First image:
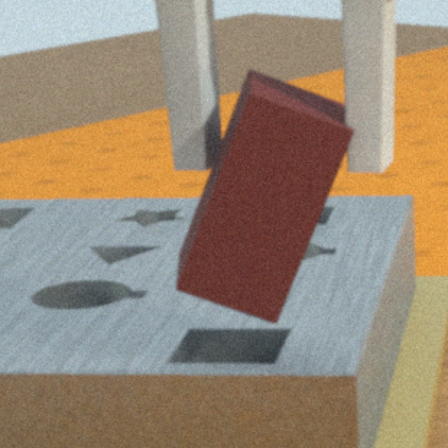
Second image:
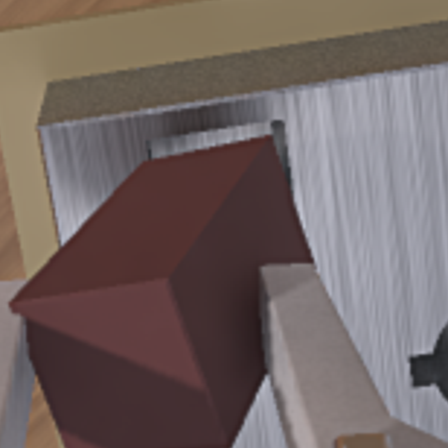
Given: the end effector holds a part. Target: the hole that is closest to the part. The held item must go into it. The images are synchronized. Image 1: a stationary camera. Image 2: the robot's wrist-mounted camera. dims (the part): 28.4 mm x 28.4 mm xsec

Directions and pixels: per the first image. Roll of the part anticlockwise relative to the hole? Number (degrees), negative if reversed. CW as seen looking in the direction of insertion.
11.3

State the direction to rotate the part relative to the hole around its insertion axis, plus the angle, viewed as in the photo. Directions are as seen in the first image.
clockwise, 11.3°

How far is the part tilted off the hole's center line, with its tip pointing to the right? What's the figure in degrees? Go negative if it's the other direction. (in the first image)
-23.4

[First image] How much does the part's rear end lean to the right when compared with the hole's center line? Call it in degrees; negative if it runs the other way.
23.4

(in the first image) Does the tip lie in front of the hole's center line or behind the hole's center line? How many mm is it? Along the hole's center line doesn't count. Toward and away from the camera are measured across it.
3 mm in front

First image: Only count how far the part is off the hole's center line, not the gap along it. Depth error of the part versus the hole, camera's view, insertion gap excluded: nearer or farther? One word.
nearer

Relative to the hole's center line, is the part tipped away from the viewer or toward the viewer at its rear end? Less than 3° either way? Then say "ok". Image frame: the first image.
toward

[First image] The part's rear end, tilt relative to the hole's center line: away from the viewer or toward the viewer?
toward

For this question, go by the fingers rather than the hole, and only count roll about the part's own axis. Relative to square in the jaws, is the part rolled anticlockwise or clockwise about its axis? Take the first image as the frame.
anticlockwise
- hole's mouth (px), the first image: (230, 345)
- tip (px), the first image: (225, 289)
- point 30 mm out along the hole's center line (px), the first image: (224, 241)
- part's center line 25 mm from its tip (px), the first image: (258, 207)
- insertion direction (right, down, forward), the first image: [0.04, 0.95, 0.30]
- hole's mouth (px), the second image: (224, 195)
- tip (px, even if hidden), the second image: (228, 212)
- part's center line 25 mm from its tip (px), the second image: (186, 274)
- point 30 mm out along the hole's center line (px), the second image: (239, 254)
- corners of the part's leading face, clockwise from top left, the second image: (146, 161), (270, 135), (314, 264), (190, 283)
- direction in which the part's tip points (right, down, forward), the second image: [0.36, -0.28, 0.89]
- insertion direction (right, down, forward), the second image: [-0.04, -0.21, 0.98]
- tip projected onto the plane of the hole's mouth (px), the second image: (220, 181)
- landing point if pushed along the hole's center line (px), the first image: (229, 349)

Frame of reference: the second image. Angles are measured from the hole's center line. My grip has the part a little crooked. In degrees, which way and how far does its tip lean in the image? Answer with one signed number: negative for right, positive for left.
-23.7°
